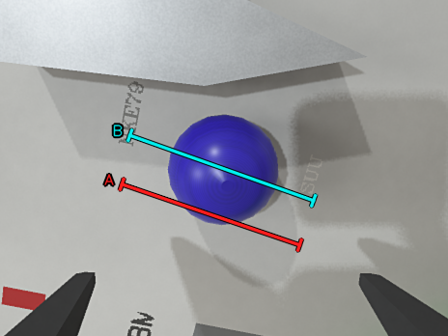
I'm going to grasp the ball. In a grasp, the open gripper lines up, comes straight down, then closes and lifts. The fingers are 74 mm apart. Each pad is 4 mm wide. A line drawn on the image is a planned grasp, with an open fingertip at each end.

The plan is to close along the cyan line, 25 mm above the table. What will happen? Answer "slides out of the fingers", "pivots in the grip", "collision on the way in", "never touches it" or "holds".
holds
